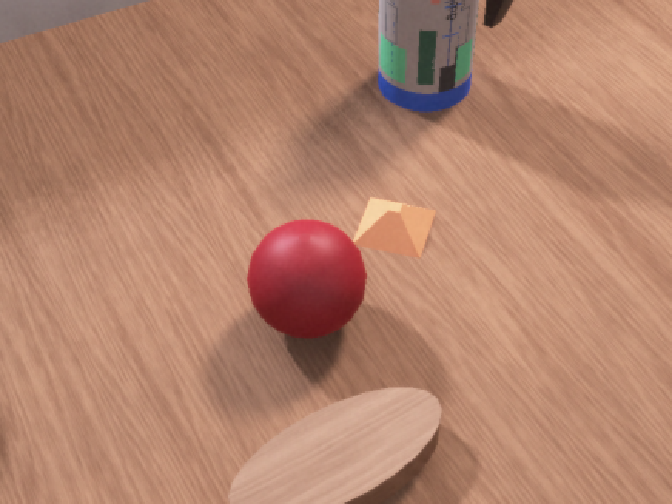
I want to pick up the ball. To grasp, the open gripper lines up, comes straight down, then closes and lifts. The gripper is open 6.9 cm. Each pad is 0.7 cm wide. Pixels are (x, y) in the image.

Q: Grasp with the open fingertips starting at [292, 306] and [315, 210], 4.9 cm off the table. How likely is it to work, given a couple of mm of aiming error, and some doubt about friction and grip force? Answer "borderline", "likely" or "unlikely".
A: borderline
